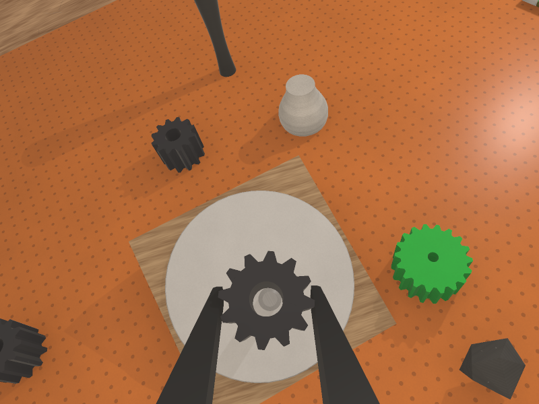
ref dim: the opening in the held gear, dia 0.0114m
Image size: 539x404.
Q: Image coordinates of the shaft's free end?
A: [269, 299]
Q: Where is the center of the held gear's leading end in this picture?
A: [267, 302]
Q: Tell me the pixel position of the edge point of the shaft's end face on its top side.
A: [269, 291]
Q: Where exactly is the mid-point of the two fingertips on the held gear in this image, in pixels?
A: [267, 293]
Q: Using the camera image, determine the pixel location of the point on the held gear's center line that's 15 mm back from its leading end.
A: [266, 300]
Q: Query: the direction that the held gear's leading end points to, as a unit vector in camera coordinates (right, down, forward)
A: [0.00, 0.29, 0.96]
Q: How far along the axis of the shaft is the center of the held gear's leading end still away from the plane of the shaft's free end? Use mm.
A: Unclear from nearly end-on: about 25 to 46 mm. A side view would settle it.
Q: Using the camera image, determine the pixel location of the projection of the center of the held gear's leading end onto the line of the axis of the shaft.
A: [270, 298]
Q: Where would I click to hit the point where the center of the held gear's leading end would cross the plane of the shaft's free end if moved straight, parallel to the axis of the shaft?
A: [267, 302]
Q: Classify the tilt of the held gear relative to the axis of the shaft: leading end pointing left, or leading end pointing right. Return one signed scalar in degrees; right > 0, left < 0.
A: 1
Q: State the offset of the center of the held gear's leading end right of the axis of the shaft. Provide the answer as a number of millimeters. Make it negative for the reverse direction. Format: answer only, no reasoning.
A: -1
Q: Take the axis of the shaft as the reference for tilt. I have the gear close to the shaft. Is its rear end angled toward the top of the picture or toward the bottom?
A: Top
